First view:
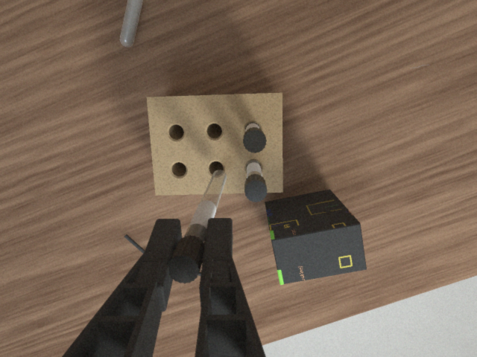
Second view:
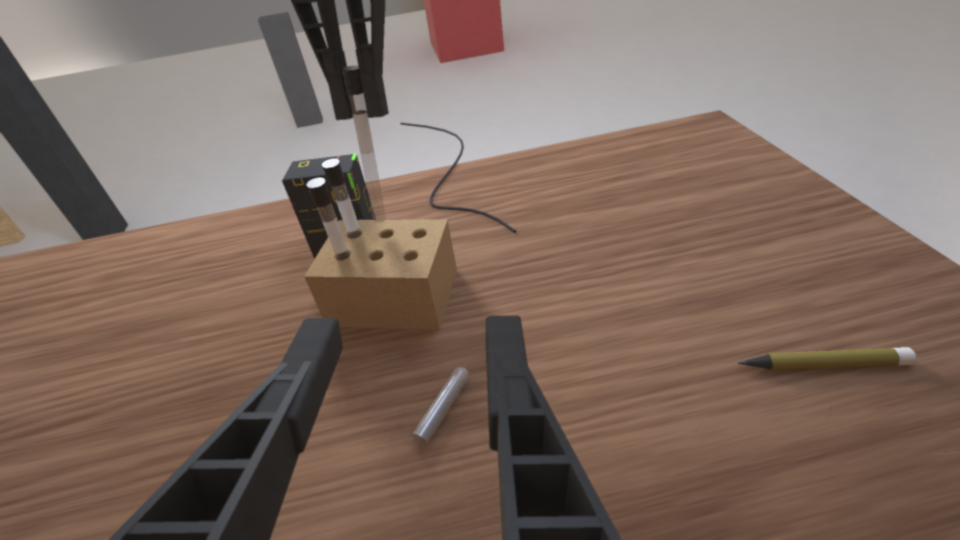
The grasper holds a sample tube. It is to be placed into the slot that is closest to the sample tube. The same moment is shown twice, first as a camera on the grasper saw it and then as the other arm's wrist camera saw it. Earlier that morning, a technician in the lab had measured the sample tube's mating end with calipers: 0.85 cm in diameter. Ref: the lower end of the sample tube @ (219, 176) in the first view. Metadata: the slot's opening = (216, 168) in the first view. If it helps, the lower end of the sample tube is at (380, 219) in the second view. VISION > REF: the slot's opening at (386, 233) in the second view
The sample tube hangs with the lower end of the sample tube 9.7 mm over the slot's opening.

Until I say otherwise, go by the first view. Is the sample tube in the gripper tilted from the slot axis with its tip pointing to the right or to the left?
right
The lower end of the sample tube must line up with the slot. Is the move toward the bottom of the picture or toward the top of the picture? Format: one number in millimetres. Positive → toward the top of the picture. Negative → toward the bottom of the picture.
+2.5
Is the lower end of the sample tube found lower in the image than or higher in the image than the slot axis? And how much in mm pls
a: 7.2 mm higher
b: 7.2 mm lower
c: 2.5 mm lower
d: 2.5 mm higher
c
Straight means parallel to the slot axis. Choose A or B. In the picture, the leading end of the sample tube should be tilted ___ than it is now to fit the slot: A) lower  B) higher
A
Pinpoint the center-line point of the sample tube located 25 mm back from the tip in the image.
(214, 190)
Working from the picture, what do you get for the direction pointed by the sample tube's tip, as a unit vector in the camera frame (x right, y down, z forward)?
[0.07, -0.32, 0.95]
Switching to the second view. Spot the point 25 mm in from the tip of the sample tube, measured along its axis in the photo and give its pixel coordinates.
(373, 186)
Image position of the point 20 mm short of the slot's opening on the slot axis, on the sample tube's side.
(379, 209)
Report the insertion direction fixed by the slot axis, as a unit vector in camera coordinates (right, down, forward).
[0.12, 0.77, 0.62]
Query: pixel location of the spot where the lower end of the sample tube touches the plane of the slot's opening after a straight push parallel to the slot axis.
(383, 231)
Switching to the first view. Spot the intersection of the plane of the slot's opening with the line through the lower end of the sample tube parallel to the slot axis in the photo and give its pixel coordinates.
(221, 172)
